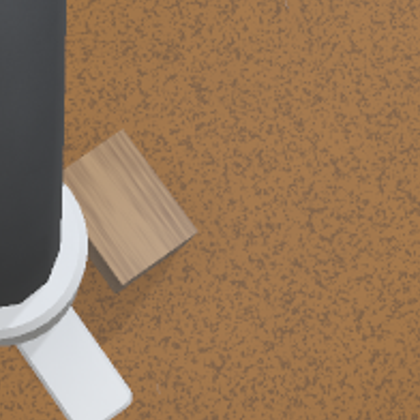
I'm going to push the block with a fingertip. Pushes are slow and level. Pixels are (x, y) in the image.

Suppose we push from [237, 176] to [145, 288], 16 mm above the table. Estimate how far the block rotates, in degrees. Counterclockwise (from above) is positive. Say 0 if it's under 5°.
-44
